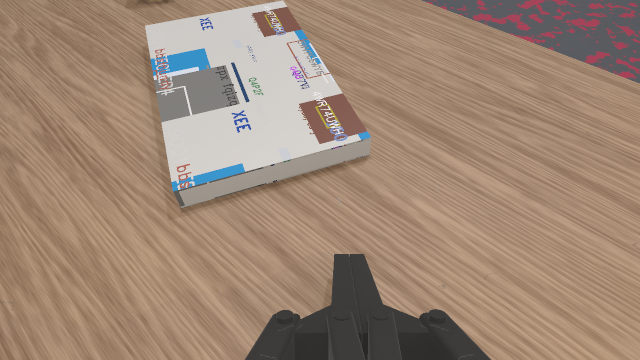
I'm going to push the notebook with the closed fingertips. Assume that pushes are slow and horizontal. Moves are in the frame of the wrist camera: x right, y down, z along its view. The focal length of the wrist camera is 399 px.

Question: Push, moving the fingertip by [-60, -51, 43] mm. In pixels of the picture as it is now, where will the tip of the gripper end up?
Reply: [218, 143]

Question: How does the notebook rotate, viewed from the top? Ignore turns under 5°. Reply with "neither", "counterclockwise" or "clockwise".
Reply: clockwise

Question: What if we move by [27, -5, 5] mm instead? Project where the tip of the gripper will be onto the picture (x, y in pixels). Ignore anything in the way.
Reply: [417, 250]
